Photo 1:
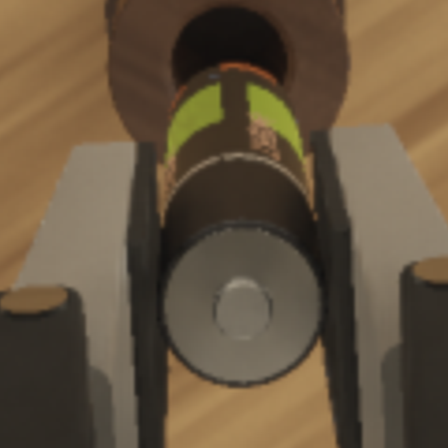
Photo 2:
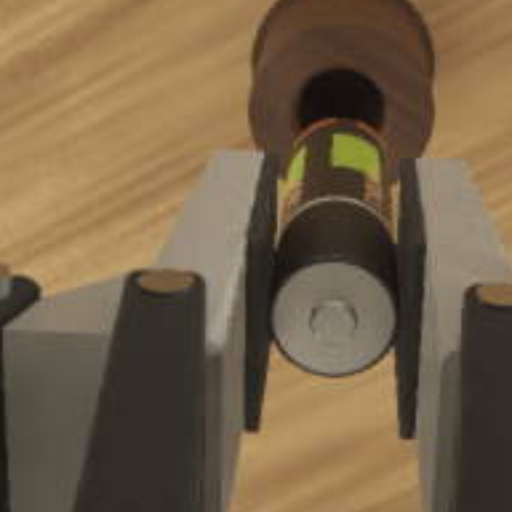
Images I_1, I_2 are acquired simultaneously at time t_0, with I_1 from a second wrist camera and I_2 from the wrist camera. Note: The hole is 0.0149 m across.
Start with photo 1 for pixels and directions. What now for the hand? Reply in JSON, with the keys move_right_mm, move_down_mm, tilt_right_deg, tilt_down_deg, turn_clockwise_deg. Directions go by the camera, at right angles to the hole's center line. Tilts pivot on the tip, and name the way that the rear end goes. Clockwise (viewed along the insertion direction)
{"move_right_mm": 0.1, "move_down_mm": -0.1, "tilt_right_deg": 0, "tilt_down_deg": 0, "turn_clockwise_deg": 0}
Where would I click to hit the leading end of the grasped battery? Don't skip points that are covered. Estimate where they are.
[232, 126]
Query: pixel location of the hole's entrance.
[229, 65]
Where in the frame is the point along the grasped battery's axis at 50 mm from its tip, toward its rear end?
[242, 305]
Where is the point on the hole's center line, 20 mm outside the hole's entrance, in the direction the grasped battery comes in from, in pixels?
[231, 110]
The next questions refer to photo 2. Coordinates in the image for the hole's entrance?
[341, 113]
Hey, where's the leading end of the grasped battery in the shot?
[339, 164]
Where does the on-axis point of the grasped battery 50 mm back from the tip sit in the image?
[333, 318]
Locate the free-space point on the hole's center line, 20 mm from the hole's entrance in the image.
[339, 152]
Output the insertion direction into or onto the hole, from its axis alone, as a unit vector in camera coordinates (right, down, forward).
[0.03, -0.28, 0.96]
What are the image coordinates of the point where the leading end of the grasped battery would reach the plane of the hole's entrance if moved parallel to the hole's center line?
[341, 113]
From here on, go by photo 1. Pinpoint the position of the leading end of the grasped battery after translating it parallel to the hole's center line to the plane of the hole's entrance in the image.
[228, 66]
